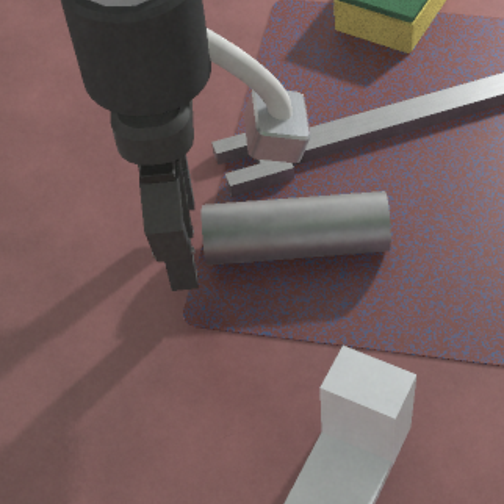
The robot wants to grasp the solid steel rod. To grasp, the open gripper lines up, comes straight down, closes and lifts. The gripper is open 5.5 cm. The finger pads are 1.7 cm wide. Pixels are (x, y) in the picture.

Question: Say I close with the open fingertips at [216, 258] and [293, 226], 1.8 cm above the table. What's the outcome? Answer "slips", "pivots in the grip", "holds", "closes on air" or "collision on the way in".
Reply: collision on the way in
